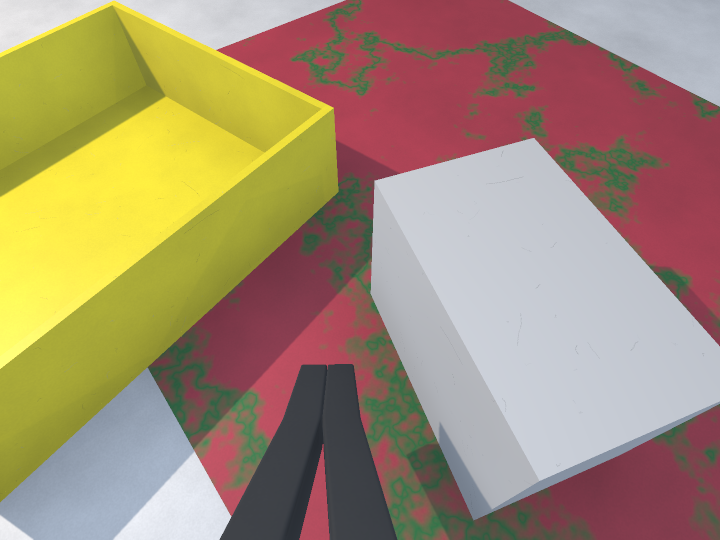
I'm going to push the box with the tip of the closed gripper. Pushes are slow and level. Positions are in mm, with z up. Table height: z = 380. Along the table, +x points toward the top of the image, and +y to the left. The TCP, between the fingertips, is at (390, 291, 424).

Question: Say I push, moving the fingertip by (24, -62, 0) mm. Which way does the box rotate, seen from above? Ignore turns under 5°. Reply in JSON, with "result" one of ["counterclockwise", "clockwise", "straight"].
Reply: {"result": "straight"}

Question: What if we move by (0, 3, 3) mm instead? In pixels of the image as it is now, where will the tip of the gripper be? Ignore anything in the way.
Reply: (319, 375)

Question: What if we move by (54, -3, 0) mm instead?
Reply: (342, 246)

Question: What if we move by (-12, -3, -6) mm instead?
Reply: (336, 421)

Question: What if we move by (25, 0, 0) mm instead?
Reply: (330, 312)

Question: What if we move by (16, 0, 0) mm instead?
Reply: (329, 333)

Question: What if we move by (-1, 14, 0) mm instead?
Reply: (284, 380)

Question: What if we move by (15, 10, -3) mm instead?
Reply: (301, 339)

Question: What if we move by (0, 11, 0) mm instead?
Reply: (294, 378)
